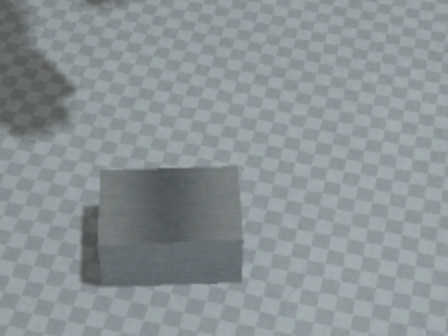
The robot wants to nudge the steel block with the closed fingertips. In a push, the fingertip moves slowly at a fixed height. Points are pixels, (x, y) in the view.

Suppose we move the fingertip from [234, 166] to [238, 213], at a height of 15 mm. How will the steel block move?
It slides, and turns clockwise by about 25° (seen from above).

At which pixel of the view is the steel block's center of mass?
[170, 226]
